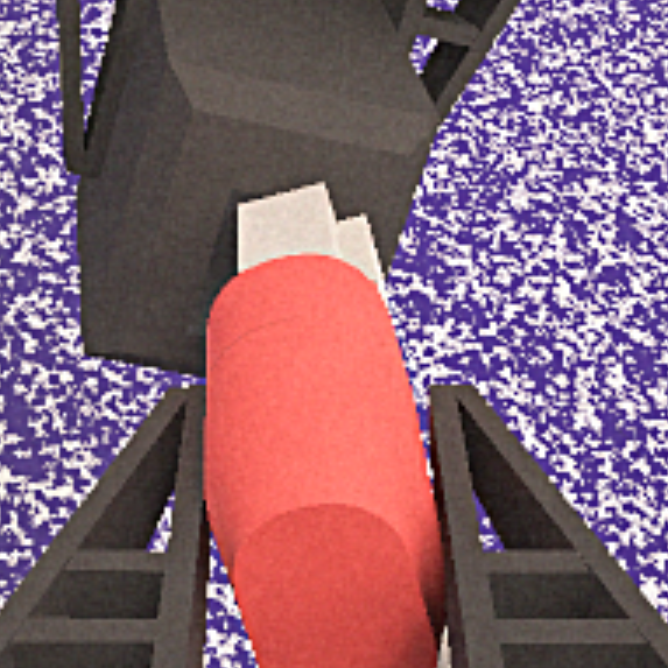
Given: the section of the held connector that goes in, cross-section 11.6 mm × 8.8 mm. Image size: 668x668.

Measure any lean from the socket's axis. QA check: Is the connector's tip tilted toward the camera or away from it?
The tip is tilted 3° away from the camera.
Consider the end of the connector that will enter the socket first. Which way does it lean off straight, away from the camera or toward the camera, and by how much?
Away from the camera, 3°
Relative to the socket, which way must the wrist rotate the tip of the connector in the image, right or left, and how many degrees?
Left, 5 degrees
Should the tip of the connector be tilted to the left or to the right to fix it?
The tip should be tilted to the left.
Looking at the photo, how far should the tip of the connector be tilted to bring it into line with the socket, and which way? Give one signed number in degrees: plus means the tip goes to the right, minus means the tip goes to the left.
-5°
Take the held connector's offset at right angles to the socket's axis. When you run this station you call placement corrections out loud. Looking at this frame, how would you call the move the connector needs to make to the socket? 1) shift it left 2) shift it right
1
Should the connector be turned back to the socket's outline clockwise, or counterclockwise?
clockwise
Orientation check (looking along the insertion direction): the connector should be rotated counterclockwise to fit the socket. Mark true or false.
False
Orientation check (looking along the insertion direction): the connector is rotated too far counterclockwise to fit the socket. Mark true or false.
True
